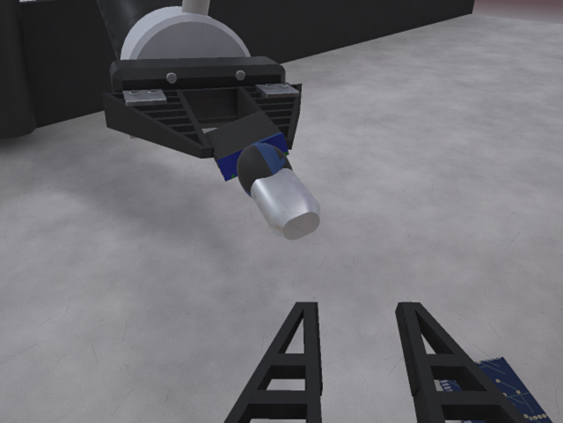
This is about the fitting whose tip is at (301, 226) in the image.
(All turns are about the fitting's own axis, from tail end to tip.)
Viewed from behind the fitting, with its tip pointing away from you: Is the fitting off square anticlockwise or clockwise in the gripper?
clockwise

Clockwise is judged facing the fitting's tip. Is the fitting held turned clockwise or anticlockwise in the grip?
anticlockwise
